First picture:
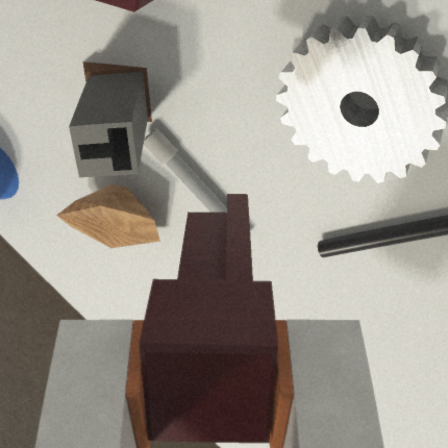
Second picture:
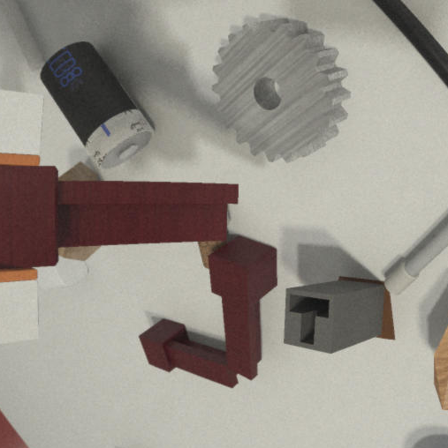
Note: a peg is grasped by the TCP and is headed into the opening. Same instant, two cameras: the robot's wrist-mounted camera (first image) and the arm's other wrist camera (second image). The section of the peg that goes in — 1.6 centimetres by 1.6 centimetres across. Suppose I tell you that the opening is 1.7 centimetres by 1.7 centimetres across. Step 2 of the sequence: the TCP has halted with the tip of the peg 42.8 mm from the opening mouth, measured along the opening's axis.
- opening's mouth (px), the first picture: [104, 150]
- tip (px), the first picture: [217, 220]
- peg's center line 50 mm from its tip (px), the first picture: [212, 325]
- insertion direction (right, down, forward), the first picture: [0.00, -0.79, 0.62]
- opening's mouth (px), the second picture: [308, 320]
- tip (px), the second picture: [222, 212]
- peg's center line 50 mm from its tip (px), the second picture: [48, 214]
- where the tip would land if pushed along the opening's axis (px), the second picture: [307, 215]
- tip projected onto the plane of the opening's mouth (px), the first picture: [216, 140]
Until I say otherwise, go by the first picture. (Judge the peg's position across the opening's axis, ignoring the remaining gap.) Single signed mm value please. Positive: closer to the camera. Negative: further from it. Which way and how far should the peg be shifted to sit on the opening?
-9.2
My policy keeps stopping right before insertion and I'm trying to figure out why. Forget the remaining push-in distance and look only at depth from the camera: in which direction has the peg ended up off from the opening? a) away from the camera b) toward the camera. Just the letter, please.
b
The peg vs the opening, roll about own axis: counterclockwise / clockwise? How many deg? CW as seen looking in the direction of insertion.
clockwise, 2°
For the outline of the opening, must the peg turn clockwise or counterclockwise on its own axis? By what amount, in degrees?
counterclockwise, 2°
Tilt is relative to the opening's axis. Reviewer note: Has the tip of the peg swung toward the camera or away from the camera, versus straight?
The tip has swung 13° away from the camera.
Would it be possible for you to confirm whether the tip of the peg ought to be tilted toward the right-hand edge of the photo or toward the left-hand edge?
It ought to be tilted toward the left-hand edge.
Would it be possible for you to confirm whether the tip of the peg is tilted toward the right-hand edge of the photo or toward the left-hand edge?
It is tilted toward the right-hand edge.
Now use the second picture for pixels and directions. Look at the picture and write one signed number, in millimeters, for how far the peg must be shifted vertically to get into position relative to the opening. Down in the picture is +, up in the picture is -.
+37.1 mm
